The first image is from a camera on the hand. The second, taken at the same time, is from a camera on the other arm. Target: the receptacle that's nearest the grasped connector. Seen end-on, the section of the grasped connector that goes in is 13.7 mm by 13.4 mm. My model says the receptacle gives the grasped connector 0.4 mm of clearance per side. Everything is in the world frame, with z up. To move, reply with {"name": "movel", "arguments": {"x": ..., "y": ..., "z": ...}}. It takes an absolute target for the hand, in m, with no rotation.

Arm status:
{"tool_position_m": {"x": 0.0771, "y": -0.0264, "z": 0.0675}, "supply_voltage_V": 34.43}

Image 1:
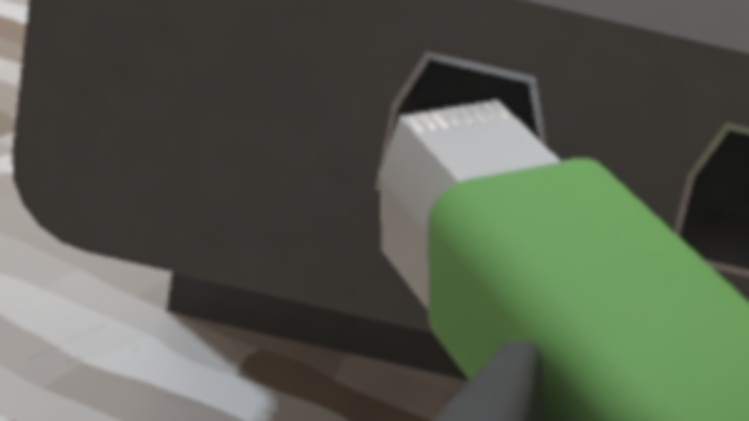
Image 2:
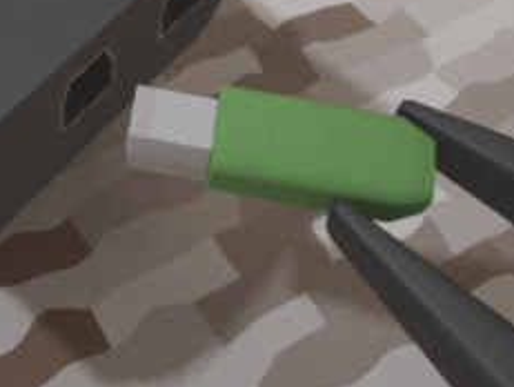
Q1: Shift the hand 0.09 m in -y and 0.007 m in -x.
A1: {"name": "movel", "arguments": {"x": 0.0701, "y": -0.1164, "z": 0.0675}}
